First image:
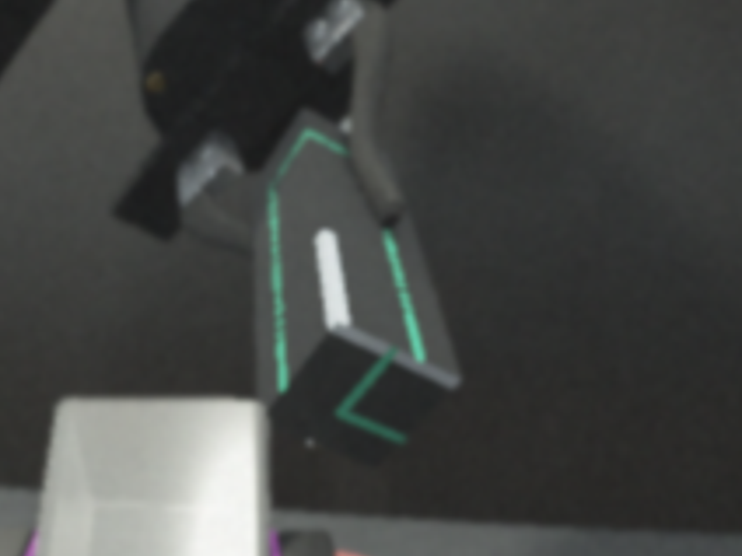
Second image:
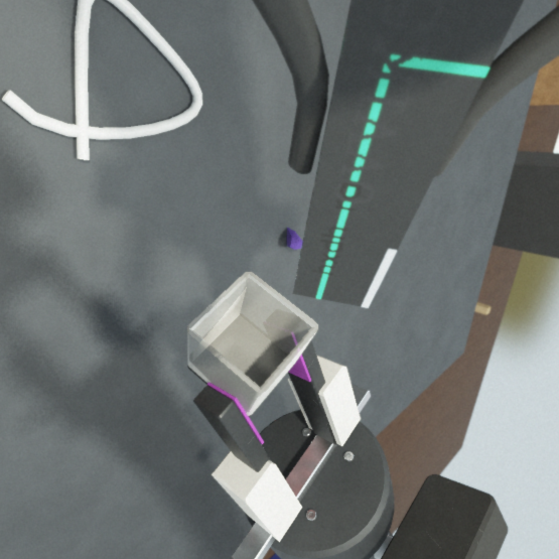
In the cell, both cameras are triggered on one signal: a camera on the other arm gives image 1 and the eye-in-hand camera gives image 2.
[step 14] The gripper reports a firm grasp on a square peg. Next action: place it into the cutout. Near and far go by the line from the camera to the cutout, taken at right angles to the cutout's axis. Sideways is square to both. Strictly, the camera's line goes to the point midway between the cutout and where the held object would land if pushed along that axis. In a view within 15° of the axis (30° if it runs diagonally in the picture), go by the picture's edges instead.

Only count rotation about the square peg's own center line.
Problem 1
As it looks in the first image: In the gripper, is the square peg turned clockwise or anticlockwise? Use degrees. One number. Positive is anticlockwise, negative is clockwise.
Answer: +11

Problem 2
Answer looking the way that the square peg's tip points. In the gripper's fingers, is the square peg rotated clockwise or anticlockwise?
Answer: clockwise

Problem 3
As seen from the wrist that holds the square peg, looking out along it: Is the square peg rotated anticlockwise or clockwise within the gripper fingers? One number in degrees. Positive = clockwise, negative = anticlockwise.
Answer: +11

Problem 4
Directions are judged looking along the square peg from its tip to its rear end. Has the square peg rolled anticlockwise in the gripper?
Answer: yes
